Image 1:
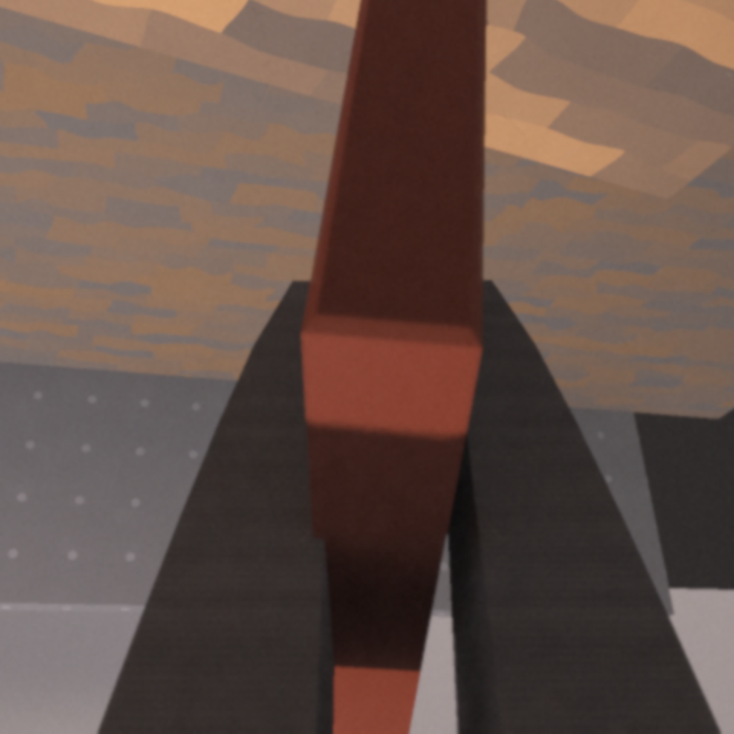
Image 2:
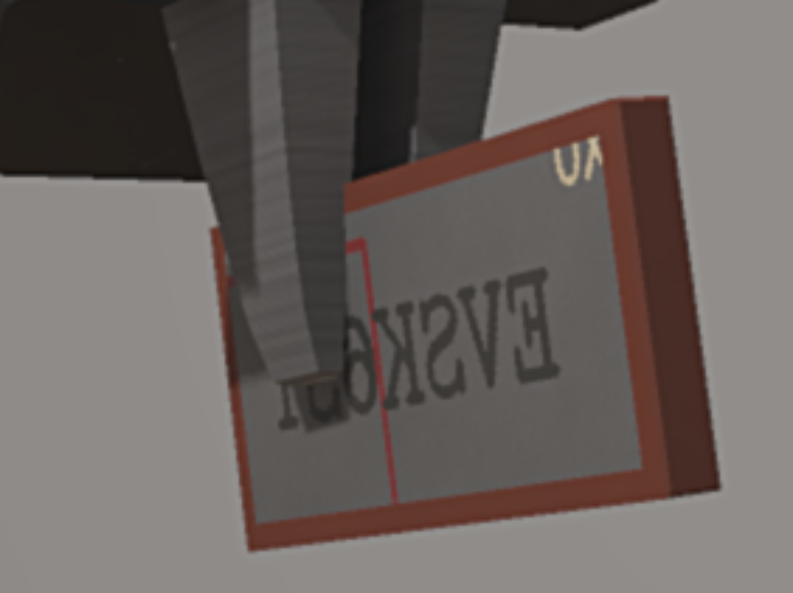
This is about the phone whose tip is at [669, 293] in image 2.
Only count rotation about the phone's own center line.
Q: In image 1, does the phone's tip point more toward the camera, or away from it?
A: Away
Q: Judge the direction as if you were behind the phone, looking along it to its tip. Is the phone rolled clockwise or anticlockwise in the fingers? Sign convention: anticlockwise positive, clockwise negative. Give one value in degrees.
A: -5
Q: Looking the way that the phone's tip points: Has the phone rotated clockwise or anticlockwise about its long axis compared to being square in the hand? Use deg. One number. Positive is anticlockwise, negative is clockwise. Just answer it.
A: -5
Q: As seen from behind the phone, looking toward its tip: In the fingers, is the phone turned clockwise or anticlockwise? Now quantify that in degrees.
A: 5° clockwise
